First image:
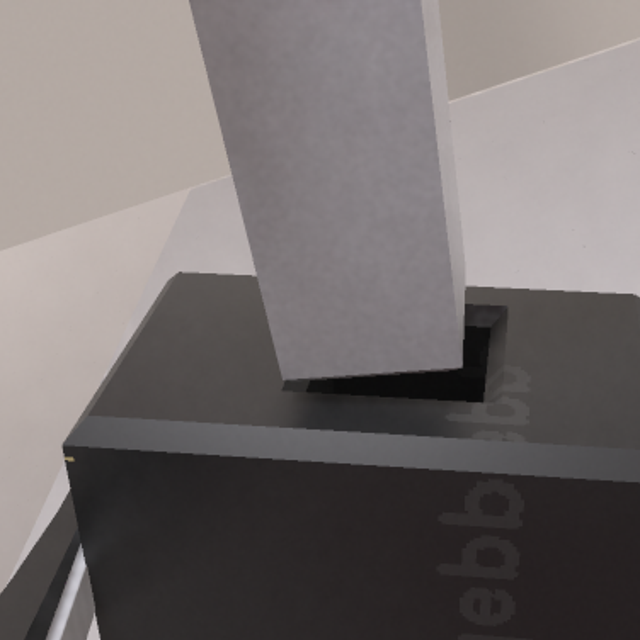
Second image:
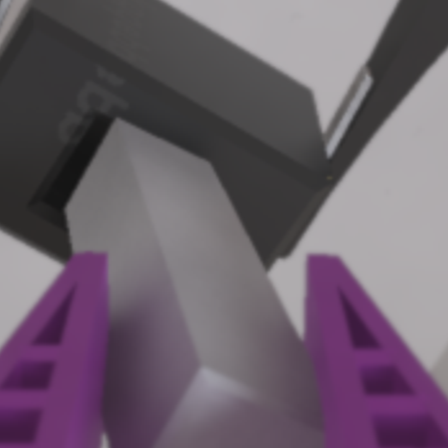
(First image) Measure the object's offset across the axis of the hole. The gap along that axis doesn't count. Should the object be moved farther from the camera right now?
Yes
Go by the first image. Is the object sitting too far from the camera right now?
No
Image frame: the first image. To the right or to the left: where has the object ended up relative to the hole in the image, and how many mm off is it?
To the left, 2.2 mm
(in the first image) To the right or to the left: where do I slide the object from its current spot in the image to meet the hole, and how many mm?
To the right, 2.2 mm
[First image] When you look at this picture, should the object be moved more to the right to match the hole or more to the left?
right
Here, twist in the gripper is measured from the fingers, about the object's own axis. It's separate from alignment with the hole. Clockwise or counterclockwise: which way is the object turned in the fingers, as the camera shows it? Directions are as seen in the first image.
clockwise
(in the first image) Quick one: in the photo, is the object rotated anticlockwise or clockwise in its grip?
It's rotated clockwise in its grip.
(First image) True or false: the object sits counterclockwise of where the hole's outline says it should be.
True.
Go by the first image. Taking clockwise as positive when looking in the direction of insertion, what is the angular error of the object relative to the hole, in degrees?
-2°
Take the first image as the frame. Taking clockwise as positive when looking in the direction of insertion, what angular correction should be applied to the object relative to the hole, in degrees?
2°
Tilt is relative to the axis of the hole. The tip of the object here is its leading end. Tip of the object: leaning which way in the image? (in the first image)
Right
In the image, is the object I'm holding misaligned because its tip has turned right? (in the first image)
Yes
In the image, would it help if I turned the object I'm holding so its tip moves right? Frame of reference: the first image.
No
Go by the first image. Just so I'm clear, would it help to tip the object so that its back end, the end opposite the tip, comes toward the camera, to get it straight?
No
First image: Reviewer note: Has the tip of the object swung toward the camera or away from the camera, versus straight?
The tip has swung 7° away from the camera.
